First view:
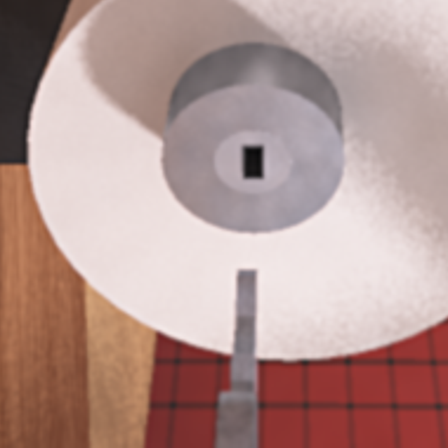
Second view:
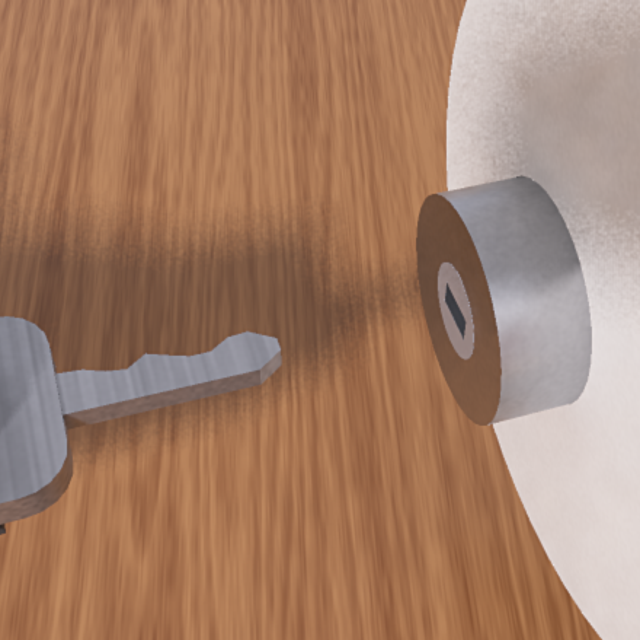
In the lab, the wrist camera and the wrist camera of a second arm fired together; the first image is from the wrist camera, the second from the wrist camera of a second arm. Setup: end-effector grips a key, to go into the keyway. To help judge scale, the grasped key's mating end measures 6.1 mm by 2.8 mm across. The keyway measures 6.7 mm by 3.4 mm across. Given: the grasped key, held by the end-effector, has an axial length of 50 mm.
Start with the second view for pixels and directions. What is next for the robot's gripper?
It's lined up and straight, so slide it straight in.
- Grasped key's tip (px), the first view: (247, 274)
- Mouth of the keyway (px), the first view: (253, 162)
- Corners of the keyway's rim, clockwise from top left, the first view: (241, 144), (263, 144), (264, 179), (242, 179)
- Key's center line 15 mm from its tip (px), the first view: (243, 372)
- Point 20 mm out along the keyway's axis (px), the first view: (248, 262)
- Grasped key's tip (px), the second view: (279, 351)
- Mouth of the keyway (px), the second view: (455, 310)
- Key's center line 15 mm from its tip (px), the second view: (150, 380)
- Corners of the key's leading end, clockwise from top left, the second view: (276, 338), (280, 349), (281, 364), (277, 353)
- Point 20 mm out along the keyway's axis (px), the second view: (295, 347)
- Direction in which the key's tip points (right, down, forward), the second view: [0.95, -0.22, 0.24]
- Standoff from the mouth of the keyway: 22.0 mm
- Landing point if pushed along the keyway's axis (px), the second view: (455, 311)
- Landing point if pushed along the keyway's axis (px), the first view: (252, 162)
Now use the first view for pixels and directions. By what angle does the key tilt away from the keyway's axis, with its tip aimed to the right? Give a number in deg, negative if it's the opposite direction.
0
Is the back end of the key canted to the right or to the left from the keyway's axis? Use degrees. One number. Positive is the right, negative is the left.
0
